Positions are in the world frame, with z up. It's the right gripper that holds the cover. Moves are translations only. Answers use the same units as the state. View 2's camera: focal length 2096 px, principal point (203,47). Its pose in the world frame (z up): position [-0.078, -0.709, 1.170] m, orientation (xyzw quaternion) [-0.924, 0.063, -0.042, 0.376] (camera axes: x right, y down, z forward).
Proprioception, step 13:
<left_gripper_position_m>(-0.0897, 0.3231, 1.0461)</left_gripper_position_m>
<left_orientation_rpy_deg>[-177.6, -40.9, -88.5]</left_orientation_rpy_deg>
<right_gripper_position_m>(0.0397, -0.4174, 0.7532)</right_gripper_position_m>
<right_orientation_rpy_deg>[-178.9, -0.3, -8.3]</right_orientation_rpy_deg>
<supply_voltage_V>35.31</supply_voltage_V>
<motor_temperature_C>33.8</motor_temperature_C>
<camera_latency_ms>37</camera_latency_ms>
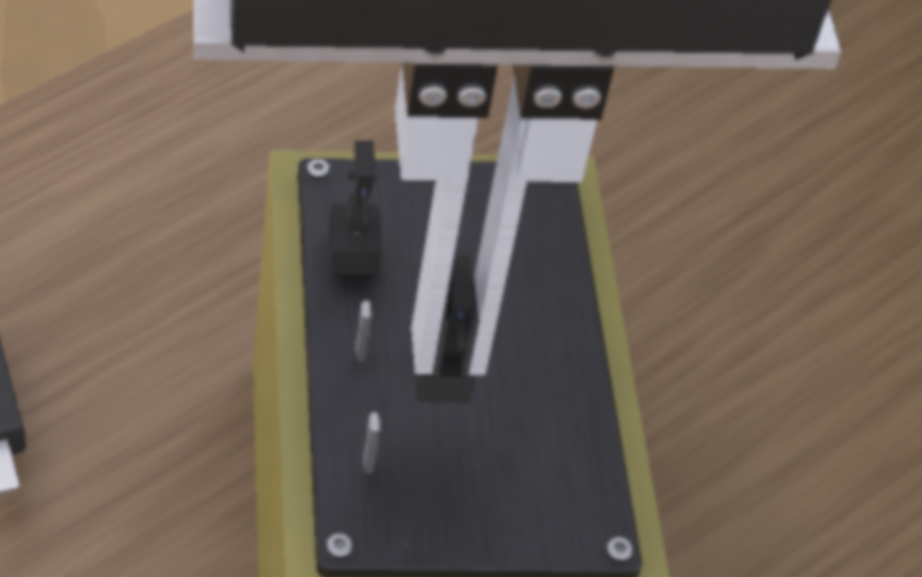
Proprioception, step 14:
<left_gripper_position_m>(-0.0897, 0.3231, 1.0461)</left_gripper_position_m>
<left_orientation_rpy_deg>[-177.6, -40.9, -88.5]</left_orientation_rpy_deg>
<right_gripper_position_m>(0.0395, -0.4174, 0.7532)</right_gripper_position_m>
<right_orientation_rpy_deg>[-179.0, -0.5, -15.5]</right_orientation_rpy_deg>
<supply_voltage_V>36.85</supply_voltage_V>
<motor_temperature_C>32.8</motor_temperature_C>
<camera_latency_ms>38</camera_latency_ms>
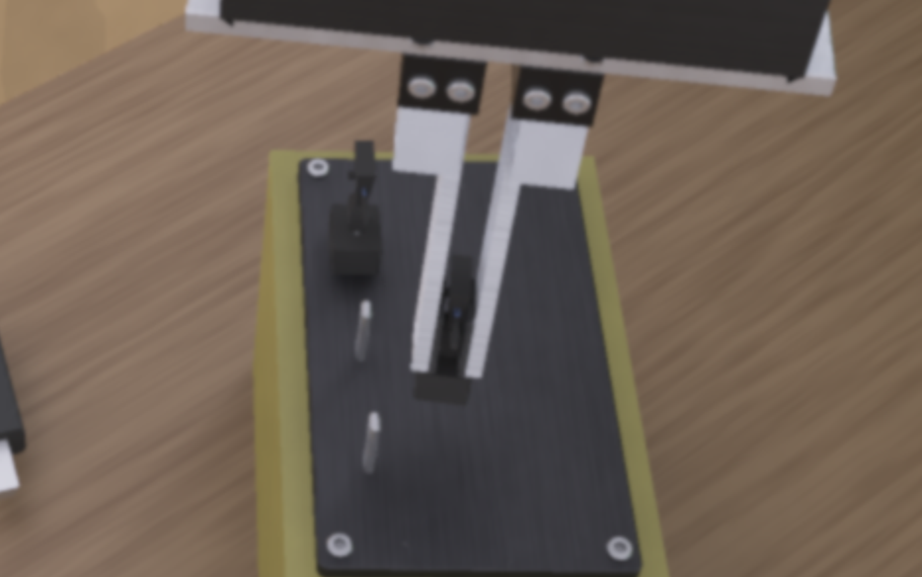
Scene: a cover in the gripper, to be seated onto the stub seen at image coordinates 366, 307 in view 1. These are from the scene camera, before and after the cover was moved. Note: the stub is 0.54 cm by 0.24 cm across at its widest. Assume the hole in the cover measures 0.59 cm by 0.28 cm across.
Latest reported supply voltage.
36.85 V
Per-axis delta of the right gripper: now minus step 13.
(-0.0002, 0.0000, 0.0000)
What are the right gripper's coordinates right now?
(0.0395, -0.4174, 0.7532)
